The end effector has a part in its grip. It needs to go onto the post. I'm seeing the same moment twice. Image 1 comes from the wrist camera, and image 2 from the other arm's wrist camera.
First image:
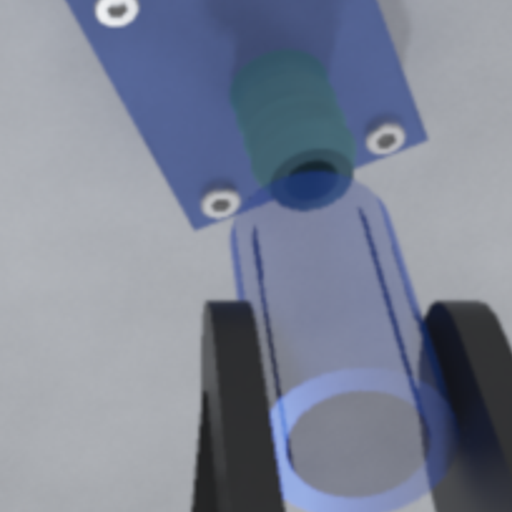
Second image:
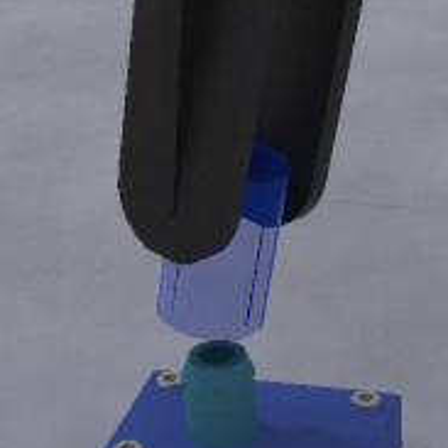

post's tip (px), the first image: [312, 180]
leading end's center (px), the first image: [310, 238]
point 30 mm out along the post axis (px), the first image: [393, 405]
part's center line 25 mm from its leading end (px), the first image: [349, 409]
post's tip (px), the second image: [216, 354]
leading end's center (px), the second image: [210, 314]
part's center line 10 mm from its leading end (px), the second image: [218, 263]
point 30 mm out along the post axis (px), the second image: [203, 196]
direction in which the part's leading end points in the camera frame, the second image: [-0.14, 0.86, 0.50]
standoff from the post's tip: 6.5 mm
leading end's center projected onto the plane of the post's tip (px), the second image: [213, 346]
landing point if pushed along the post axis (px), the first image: [296, 195]
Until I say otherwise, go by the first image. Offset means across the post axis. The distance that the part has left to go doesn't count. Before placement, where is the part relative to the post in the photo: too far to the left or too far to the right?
It's too far to the left.
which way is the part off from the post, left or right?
left
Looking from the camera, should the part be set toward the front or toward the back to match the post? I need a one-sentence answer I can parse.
It should be set toward the front.
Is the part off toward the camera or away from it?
away
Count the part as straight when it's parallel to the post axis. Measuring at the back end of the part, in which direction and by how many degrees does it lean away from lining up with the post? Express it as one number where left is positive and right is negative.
+4°
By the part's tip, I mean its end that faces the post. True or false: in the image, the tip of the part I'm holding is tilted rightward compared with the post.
True
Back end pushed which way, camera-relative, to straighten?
Away from the camera.
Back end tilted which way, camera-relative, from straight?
Toward the camera.
